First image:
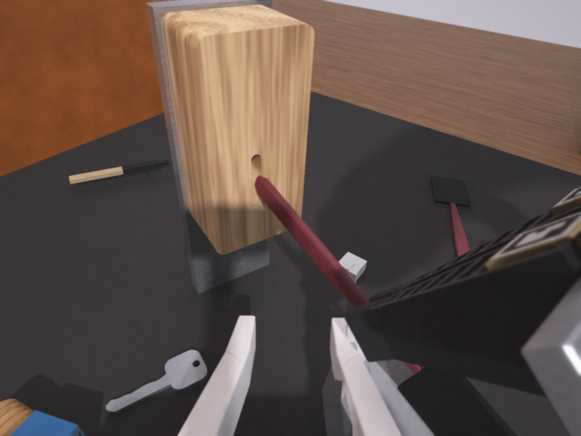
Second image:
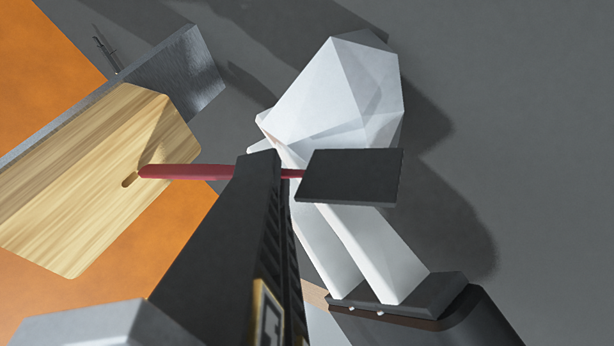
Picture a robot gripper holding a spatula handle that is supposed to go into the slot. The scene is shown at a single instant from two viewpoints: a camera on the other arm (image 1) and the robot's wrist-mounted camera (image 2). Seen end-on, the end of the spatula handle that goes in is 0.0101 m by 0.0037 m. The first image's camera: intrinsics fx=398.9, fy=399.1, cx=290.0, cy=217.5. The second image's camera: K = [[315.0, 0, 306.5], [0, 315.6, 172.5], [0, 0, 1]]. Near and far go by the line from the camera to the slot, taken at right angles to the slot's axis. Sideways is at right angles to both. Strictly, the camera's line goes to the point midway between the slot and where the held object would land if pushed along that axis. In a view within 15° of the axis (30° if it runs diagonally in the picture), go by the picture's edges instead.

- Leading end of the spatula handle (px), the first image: [257, 180]
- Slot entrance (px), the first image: [256, 165]
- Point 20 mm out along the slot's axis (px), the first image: [279, 188]
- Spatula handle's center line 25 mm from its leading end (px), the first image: [290, 220]
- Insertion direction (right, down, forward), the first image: [-0.54, -0.54, 0.64]
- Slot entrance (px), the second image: [130, 179]
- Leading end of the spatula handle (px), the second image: [141, 170]
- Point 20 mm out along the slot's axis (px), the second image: [152, 191]
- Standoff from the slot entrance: 0.0010 m
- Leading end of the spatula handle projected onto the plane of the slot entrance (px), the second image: [140, 170]
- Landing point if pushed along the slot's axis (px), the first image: [256, 179]
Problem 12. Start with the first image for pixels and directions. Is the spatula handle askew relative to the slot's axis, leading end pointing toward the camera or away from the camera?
Toward
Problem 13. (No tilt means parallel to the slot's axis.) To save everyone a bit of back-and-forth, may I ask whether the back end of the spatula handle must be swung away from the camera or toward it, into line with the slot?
Toward
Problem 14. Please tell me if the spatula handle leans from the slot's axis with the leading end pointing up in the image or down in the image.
Up
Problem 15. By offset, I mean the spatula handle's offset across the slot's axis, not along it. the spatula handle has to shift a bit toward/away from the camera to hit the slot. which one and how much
toward, 5.7 mm
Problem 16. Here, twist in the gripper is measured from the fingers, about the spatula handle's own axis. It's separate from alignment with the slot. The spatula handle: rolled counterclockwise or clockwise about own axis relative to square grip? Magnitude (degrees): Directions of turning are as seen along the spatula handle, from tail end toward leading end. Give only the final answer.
0°
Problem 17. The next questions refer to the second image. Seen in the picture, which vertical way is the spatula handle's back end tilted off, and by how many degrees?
Up, 18°
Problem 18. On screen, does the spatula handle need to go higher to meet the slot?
No
